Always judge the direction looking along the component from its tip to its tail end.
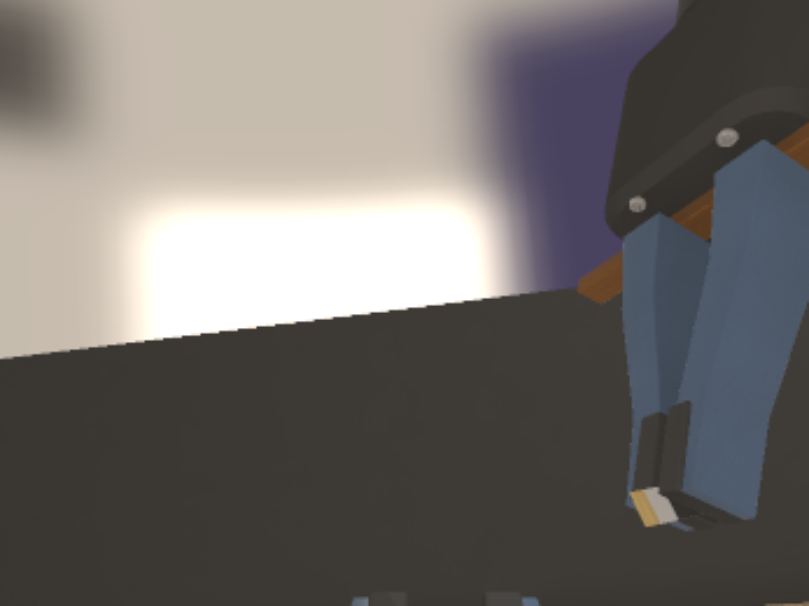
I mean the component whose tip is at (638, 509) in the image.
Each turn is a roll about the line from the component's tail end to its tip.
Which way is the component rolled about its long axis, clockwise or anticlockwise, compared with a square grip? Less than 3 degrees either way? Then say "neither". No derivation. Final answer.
anticlockwise

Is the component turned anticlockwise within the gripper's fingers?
yes
